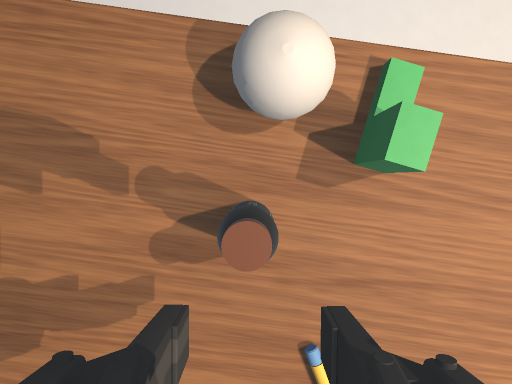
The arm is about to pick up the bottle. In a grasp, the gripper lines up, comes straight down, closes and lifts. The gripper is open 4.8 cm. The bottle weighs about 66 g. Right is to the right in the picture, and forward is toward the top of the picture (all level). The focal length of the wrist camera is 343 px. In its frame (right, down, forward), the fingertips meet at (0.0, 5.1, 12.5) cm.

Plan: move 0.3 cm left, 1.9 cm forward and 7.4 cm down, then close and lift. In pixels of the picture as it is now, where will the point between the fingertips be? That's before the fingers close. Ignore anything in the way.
(250, 241)

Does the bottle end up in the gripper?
Yes.
